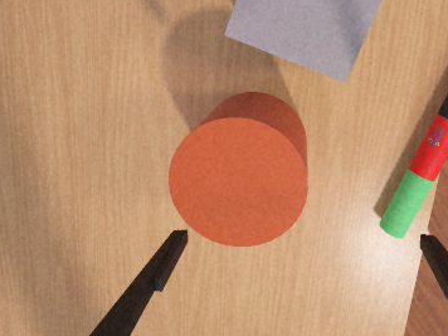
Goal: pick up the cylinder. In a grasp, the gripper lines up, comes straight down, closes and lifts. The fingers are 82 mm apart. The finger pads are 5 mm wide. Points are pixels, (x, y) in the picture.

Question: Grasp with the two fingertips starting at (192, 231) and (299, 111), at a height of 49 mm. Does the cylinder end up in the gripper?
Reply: Yes
